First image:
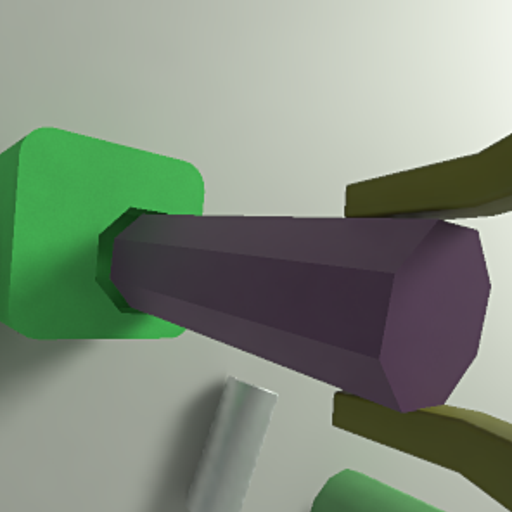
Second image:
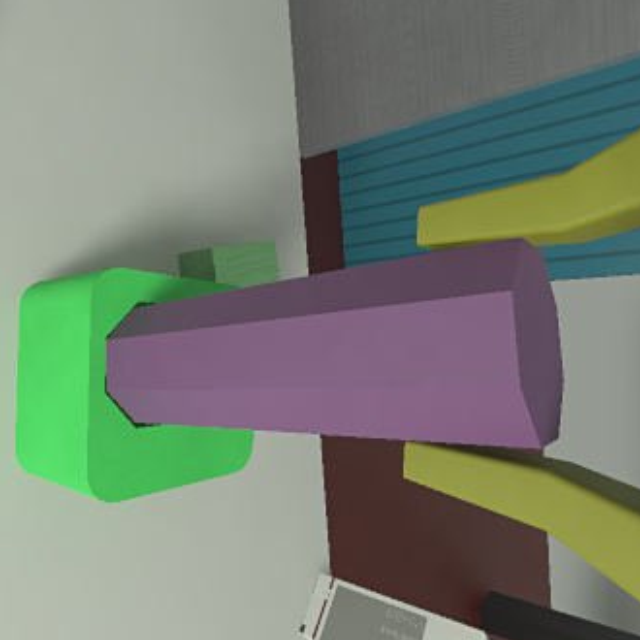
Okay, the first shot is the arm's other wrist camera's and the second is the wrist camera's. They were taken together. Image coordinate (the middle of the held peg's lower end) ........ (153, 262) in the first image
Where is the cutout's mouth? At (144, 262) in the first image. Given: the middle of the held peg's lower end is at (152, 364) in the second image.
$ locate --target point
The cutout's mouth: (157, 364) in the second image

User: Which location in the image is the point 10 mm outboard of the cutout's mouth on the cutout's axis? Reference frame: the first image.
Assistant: (158, 263)
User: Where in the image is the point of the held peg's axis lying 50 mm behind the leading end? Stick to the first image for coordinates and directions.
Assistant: (242, 280)
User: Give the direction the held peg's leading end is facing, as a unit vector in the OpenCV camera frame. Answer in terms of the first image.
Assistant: [-0.52, -0.16, 0.84]
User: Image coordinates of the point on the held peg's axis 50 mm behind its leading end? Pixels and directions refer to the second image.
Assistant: (282, 356)
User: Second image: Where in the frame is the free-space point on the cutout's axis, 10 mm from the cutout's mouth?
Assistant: (178, 365)
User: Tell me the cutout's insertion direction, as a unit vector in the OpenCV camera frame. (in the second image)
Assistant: [-0.72, 0.02, 0.69]
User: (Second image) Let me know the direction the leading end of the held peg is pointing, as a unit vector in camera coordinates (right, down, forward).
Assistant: [-0.73, 0.09, 0.68]
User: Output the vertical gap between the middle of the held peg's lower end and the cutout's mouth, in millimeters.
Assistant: 1 mm
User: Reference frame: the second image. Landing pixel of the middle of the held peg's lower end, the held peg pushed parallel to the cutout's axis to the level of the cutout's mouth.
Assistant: (149, 364)
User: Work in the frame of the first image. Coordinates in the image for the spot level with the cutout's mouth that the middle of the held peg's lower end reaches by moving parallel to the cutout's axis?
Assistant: (151, 262)
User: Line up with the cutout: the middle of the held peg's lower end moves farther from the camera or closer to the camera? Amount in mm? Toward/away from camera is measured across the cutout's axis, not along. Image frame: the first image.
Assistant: Closer, 3 mm
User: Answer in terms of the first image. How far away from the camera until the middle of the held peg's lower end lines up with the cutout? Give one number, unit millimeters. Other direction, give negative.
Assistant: -3
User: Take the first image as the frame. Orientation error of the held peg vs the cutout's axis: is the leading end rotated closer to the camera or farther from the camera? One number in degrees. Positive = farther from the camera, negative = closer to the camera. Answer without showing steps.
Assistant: 0.6
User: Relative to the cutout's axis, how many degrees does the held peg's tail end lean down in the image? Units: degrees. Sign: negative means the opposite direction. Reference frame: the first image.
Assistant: 3.7
